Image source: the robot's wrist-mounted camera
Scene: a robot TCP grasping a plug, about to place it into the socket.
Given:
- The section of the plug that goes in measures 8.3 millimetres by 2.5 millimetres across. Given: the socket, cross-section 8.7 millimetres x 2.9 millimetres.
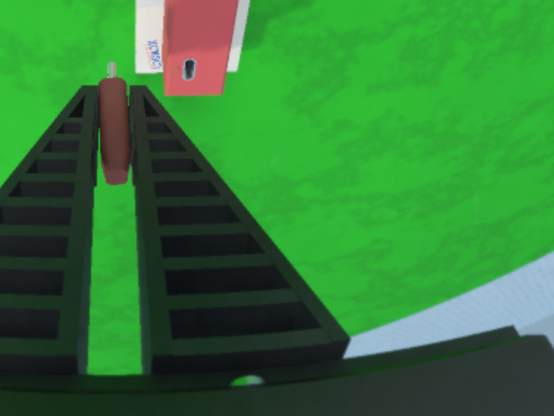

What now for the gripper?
Swing the plug's tail end 2.7 degrees nearer to the camera, pivoting on its tip. Shift the plug 23 mm to the right and 6 mm further from the camera. Then guide it straight in.
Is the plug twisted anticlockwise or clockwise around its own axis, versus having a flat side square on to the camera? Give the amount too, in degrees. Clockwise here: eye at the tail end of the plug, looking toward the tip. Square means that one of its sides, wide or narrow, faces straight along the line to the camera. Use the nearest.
1.4 degrees clockwise
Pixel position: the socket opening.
[189, 69]
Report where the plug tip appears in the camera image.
[111, 70]
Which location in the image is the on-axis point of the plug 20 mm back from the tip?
[114, 126]
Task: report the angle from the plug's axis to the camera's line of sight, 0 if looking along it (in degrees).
49.1
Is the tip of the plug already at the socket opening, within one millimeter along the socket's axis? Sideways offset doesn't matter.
no
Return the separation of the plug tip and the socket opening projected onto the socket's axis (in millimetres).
4
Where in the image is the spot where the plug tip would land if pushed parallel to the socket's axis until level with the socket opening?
[111, 60]
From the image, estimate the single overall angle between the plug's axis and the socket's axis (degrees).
3.2
